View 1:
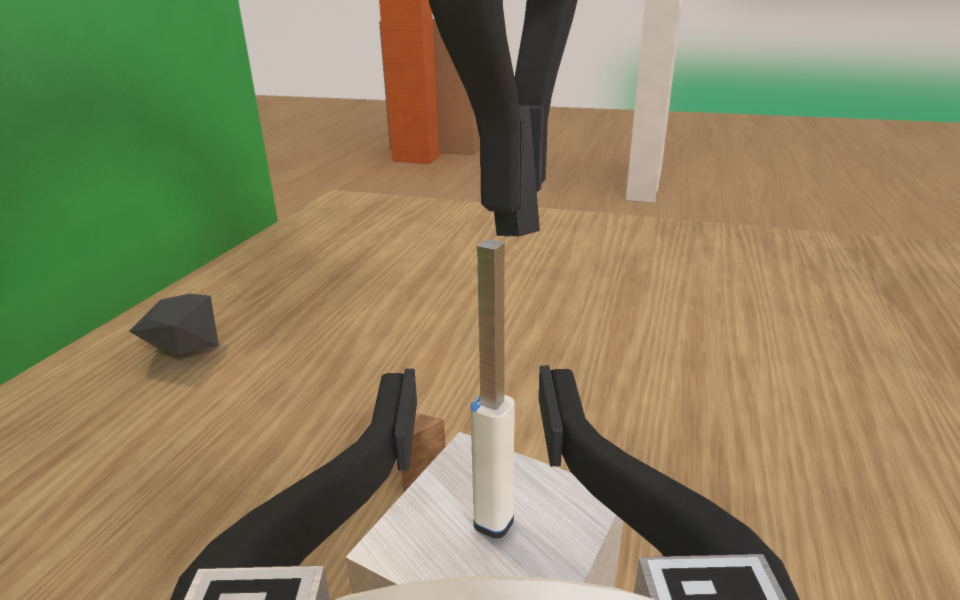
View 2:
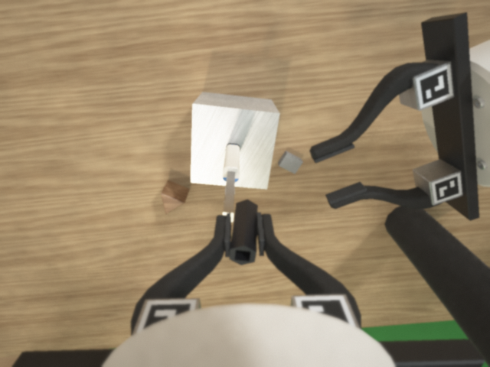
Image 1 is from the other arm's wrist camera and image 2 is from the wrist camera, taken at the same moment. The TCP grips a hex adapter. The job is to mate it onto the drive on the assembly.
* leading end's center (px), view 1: [517, 230]
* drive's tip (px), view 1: [490, 244]
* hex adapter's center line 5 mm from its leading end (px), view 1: [515, 212]
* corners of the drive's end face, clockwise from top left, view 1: [476, 245], [486, 238], [505, 242], [495, 249]
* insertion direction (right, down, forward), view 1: [0.02, 0.89, 0.46]
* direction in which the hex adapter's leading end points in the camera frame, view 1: [0.12, 0.93, 0.35]
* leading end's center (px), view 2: [246, 208]
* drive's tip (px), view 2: [227, 217]
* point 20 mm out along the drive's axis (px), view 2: [226, 238]
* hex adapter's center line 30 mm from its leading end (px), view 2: [242, 252]
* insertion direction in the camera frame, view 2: [-0.02, -0.45, 0.89]
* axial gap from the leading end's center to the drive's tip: 10 mm
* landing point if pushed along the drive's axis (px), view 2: [246, 199]
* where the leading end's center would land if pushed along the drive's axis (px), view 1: [517, 264]

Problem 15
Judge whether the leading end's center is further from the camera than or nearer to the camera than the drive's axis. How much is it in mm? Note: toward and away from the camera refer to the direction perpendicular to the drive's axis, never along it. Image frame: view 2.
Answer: nearer, 13 mm

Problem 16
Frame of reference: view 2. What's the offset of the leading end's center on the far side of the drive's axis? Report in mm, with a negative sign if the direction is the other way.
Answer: -13

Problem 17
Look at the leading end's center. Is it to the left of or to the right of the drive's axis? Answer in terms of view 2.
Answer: right

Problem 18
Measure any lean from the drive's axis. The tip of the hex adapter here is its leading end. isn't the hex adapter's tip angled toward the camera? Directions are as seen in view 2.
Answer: yes

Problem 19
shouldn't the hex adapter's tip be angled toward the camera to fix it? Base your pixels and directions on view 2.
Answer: no

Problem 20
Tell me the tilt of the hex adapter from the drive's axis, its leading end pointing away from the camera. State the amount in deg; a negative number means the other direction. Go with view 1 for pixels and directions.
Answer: -7

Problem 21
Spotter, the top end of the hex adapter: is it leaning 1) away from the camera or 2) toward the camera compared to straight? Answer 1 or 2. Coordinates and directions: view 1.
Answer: 1

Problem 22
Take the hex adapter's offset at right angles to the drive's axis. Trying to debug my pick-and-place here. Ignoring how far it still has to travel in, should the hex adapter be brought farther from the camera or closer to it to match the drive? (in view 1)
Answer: Farther
